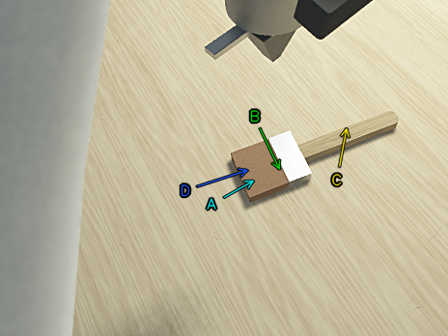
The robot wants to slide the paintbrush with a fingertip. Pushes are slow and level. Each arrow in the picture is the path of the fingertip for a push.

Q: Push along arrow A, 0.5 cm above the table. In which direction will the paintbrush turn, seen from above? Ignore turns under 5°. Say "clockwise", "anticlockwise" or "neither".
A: neither

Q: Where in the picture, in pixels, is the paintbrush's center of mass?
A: (301, 154)

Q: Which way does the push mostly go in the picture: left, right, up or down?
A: right
